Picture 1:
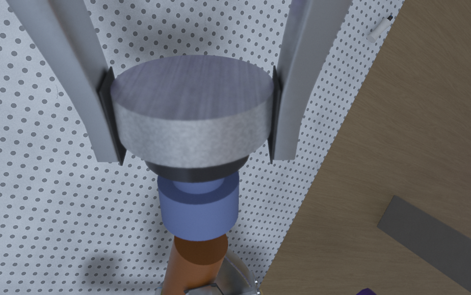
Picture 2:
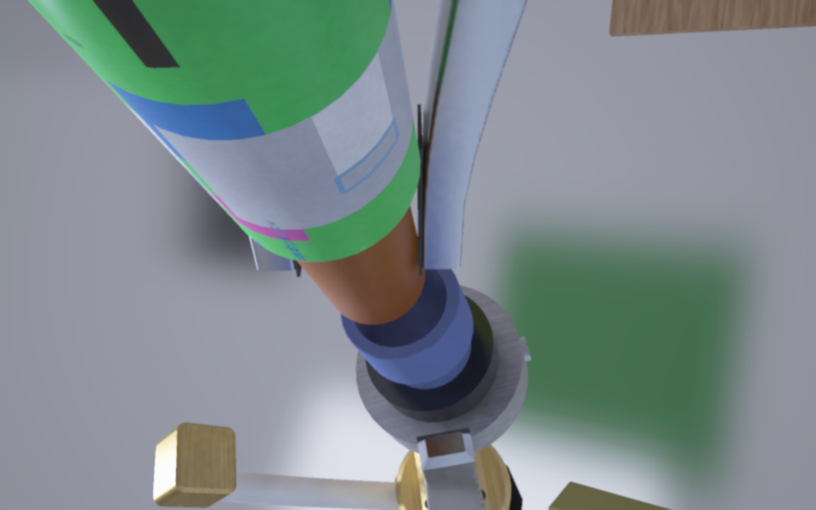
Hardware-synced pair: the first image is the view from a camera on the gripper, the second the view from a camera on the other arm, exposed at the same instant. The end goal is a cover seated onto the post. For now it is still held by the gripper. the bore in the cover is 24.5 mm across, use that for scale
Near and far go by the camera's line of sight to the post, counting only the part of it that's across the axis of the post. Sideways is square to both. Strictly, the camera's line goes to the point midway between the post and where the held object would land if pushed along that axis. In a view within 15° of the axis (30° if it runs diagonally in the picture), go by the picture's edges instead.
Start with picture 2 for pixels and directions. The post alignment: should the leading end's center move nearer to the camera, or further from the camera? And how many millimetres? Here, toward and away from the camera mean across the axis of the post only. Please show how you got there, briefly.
Picture 2: leading end at [398, 300], post at [374, 274]
Picture 1: leading end at [200, 212], post at [201, 240]
Let g be the gap along the axis, d the offset away from picture 2's camera, and s the offset to the right in picture 2
s ≈ 2.6 mm
In picture 2 it looks 8.4 mm out along the axis: 0.33 g - 0.94 d + 0.03 s = 8.4
In picture 1 it looks 10.3 mm out along the axis: 0.58 g - 0.03 d + 0.81 s = 10.3
Solving: g = 13.9 mm, d = -4.0 mm
Answer: further, 4.0 mm

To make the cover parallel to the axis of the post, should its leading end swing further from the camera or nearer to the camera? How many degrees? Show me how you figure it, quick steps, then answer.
Leading end at [398, 300]
50 mm back along its center line: [442, 369]
If it were straight, that would be at [415, 340]
The difference has a component of 39.2 px nearer to the camera
At about 3.13 px/mm, that's 39.2 / 3.13 = 12.5 mm
Its tail end leans asin(12.5 / 50) = 14° that way, so its leading end points further from the camera
Answer: nearer, 14 deg

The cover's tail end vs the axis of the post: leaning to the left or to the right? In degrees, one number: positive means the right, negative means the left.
4
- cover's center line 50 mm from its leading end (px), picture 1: [194, 100]
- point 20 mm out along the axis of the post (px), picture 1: [211, 210]
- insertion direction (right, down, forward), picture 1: [-0.24, 0.73, 0.64]
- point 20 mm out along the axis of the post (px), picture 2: [385, 297]
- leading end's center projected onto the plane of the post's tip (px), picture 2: [391, 285]
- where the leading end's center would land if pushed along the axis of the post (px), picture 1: [194, 232]

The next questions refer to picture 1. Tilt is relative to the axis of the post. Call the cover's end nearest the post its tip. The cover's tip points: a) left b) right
b

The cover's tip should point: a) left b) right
a

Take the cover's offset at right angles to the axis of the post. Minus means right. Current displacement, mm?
3.9 mm

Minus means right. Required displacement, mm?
-3.9 mm
